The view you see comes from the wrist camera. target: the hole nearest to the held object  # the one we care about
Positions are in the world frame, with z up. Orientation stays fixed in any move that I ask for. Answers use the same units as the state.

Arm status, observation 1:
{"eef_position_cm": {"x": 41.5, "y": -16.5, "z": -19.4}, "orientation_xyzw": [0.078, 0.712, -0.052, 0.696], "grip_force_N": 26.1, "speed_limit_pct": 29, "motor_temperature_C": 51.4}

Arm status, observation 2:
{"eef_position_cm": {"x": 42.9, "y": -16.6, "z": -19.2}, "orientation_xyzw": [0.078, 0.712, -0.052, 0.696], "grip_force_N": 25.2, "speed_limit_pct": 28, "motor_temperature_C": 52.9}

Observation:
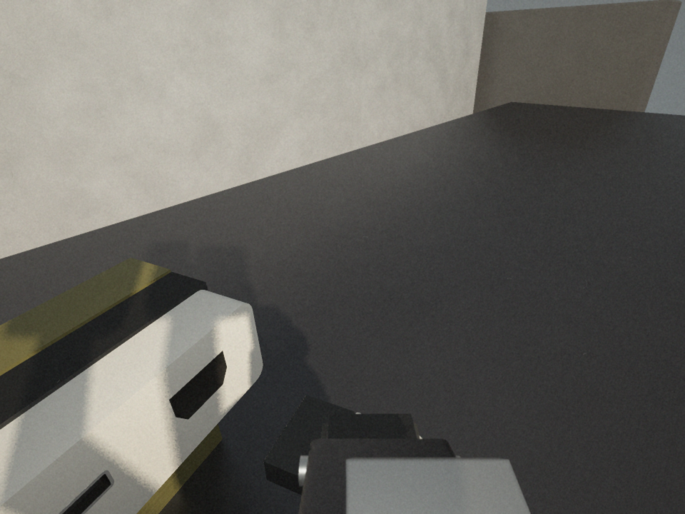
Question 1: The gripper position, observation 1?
{"x": 41.5, "y": -16.5, "z": -19.4}
